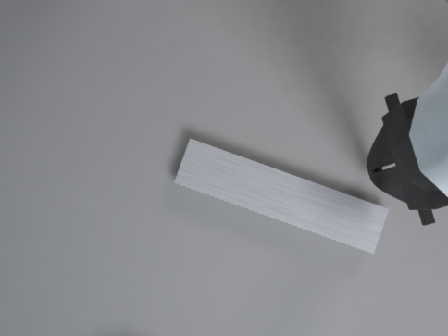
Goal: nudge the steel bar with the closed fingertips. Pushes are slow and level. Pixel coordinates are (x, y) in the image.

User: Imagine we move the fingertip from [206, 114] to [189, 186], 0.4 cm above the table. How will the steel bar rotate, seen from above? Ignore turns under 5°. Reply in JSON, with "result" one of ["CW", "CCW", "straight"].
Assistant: {"result": "CCW"}

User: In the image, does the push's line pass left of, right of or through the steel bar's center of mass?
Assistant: Left of it

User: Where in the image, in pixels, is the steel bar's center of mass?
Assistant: [280, 196]

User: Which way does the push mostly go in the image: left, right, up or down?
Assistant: down
